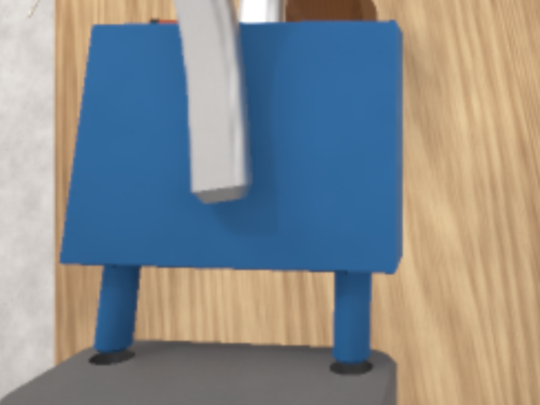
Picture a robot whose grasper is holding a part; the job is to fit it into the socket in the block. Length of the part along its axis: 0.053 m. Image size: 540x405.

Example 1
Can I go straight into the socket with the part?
Yes. It's lined up and straight, so guide it straight in.
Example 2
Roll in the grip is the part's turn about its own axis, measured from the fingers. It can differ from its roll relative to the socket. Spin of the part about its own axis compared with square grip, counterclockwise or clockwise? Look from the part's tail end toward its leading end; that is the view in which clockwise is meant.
Counterclockwise
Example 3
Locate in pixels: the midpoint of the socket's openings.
(229, 361)
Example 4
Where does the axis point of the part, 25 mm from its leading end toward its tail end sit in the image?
(240, 189)
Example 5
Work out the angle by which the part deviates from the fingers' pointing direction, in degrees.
8
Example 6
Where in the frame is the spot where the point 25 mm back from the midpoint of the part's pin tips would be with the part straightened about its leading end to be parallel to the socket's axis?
(240, 189)
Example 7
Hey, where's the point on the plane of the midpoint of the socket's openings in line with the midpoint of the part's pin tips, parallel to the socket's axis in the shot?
(229, 361)
